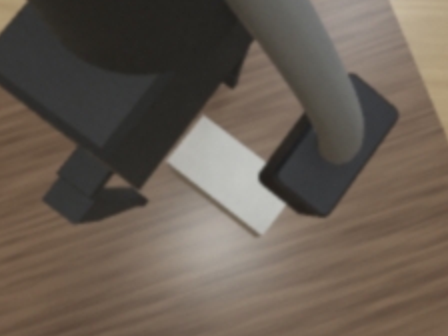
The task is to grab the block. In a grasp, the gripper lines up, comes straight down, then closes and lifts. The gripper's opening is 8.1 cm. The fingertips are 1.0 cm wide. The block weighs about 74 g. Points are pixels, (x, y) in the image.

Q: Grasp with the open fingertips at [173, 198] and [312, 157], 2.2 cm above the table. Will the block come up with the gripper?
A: Yes
